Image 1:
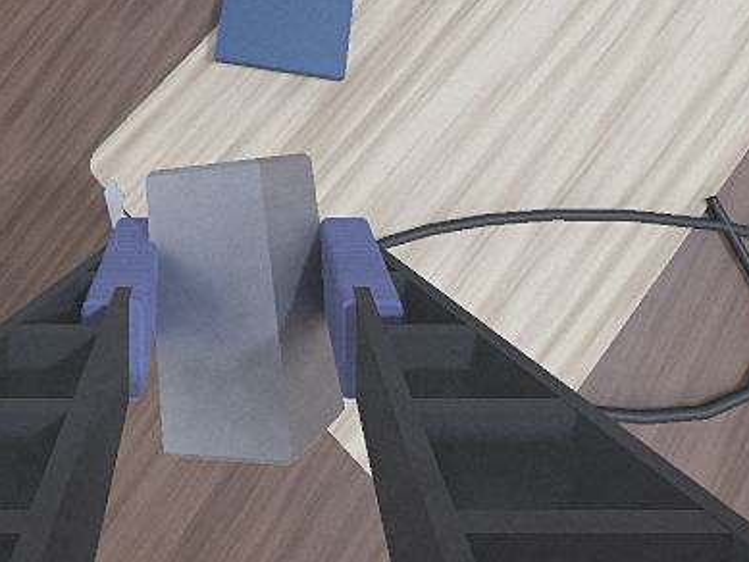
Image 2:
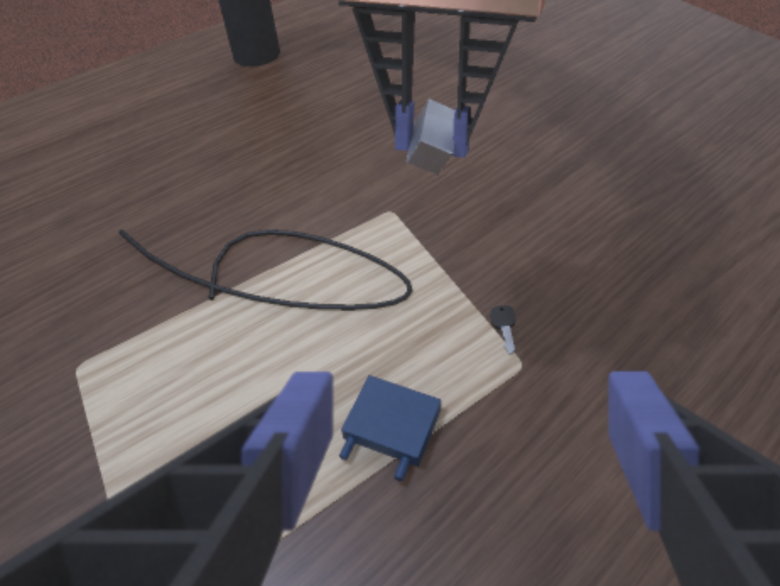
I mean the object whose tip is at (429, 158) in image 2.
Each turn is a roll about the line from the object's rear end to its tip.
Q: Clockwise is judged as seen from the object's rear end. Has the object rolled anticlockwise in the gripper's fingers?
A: Yes
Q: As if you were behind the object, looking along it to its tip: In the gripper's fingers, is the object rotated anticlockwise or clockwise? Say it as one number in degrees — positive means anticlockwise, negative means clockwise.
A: +27.4
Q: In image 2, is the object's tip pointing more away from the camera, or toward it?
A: Toward
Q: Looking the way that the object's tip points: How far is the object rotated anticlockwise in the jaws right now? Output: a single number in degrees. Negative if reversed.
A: +27.4
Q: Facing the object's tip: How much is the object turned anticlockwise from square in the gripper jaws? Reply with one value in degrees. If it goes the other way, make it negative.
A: -27.4
